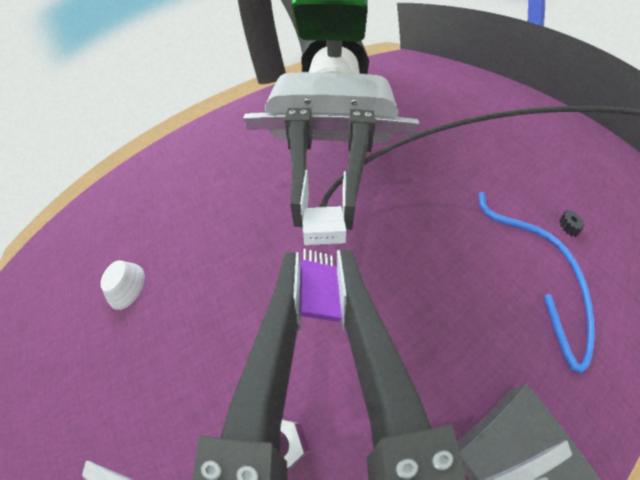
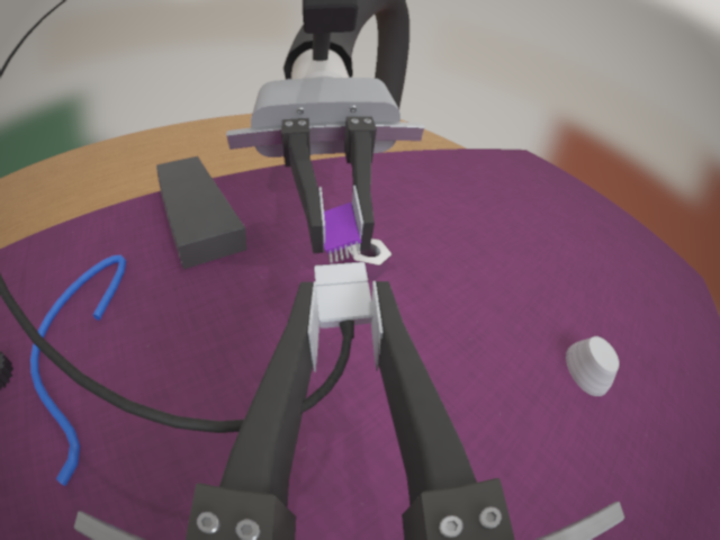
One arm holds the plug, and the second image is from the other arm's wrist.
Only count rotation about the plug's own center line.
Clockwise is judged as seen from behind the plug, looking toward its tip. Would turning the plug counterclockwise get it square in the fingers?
Yes
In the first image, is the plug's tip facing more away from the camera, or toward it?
Away
